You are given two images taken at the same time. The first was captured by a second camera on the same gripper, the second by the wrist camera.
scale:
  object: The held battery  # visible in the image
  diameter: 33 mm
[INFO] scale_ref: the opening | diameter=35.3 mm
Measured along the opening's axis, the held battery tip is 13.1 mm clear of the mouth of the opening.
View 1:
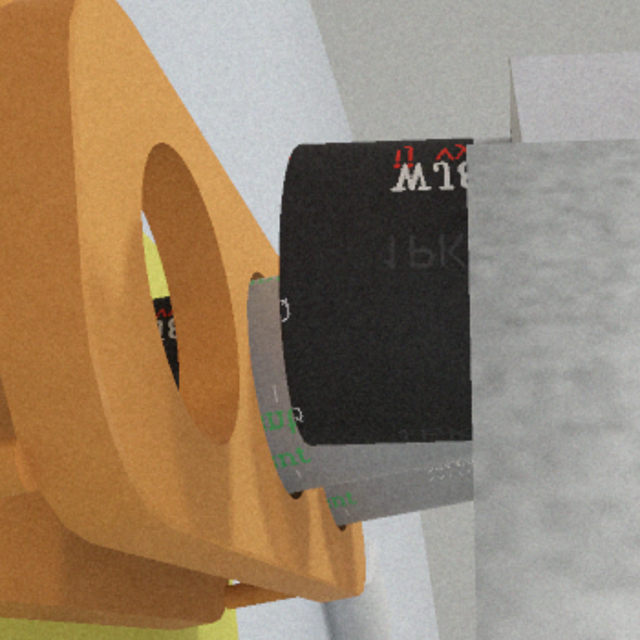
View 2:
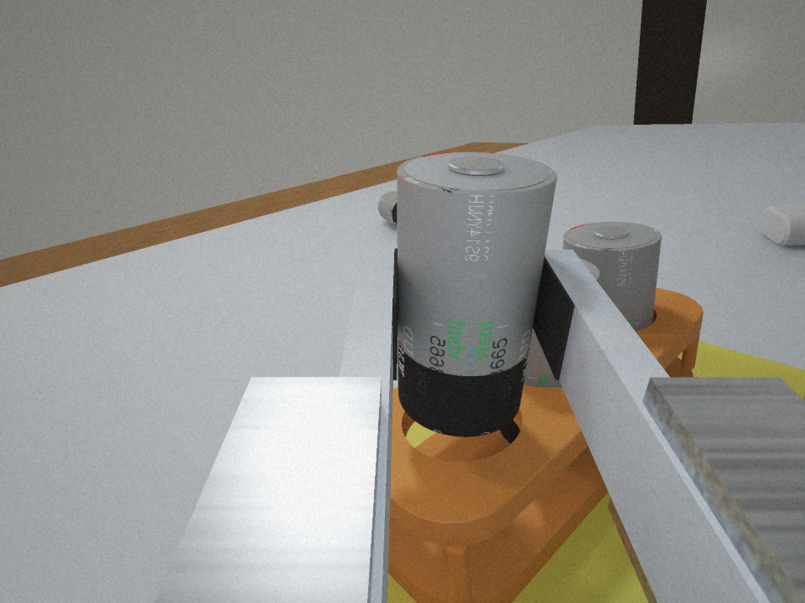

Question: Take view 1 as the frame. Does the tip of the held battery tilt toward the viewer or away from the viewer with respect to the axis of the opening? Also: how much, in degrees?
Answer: Away, 1°
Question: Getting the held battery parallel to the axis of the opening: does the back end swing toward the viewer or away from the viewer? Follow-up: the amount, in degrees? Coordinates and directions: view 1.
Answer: Away, 1°
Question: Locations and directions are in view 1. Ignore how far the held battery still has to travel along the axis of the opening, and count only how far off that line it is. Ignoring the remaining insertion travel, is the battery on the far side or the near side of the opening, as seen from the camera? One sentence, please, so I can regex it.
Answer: It is on the near side.
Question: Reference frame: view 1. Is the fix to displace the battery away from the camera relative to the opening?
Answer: Yes
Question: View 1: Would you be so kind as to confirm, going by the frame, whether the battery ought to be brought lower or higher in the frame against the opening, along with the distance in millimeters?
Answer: Higher, 2 mm
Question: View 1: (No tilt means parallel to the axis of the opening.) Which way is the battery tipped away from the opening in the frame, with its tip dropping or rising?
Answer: rising
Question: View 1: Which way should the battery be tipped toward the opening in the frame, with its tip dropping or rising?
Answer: dropping
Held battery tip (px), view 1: [305, 295]
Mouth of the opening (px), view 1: [196, 294]
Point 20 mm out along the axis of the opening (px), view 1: [366, 262]
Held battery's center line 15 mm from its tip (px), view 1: [441, 290]
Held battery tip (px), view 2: [458, 393]
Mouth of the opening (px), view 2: [460, 418]
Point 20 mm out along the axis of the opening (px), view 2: [455, 360]
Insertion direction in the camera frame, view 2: [0.12, 0.90, 0.42]
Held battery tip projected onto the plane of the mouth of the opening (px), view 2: [462, 430]
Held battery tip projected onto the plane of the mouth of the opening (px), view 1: [189, 317]
